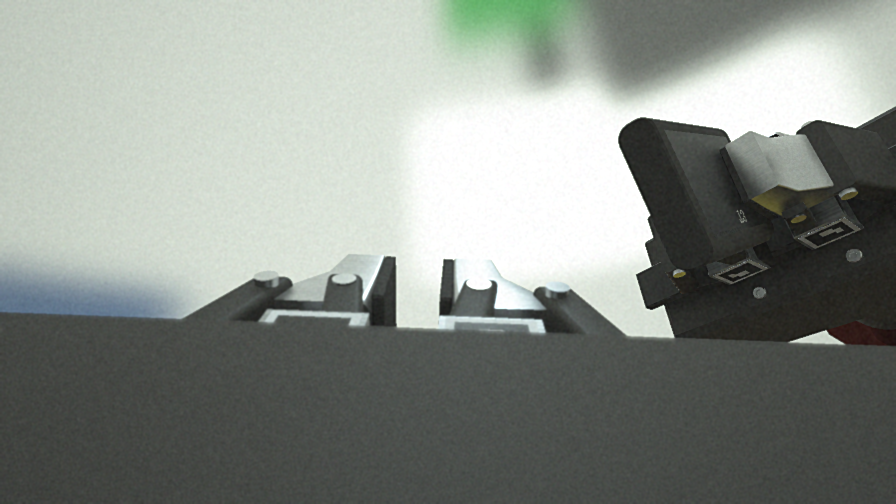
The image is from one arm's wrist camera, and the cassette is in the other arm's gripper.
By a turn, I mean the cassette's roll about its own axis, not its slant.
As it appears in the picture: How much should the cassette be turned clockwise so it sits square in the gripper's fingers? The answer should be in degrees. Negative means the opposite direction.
-5
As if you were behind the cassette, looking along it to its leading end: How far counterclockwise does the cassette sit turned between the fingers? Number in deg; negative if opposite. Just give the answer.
+5
